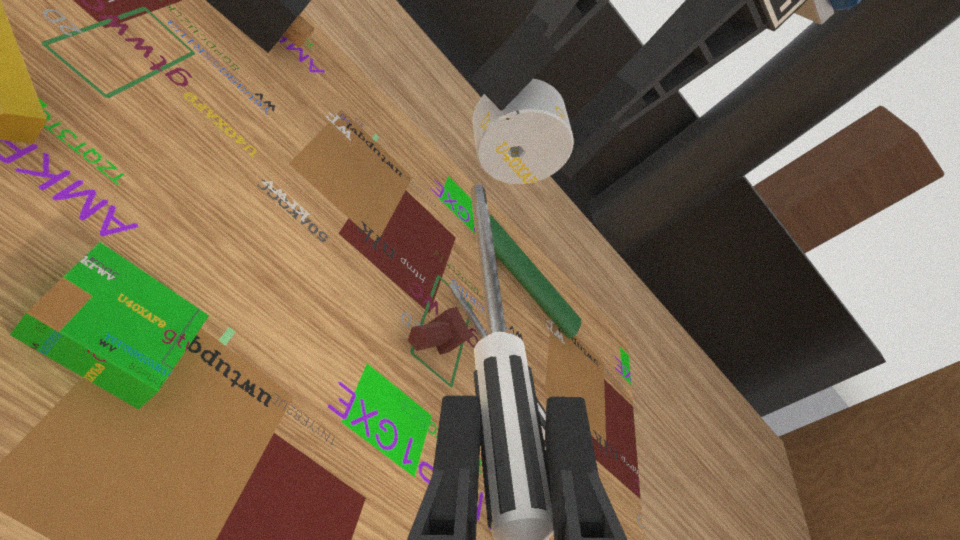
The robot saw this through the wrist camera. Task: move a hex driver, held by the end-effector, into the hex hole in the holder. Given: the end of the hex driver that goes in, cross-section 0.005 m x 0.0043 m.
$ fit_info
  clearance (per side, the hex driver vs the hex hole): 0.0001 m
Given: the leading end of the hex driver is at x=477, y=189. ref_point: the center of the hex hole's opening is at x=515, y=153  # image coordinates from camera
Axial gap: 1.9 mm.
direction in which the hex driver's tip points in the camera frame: [-0.09, -0.71, 0.70]
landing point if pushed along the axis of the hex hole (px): x=477, y=185

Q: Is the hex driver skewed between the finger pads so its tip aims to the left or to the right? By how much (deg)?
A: 6° left

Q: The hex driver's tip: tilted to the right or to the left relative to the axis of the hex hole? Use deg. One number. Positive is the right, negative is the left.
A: -1

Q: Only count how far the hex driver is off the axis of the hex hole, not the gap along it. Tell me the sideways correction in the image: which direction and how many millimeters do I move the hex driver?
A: Right, 14 mm

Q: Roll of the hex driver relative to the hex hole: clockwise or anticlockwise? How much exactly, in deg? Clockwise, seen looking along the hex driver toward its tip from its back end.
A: 11° clockwise

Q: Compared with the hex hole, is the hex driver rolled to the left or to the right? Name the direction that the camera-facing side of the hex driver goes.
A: right

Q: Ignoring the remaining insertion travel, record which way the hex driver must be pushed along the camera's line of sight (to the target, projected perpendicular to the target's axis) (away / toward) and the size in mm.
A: Toward, 11 mm

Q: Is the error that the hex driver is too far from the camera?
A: Yes

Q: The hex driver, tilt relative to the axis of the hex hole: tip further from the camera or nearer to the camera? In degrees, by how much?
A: 8° further
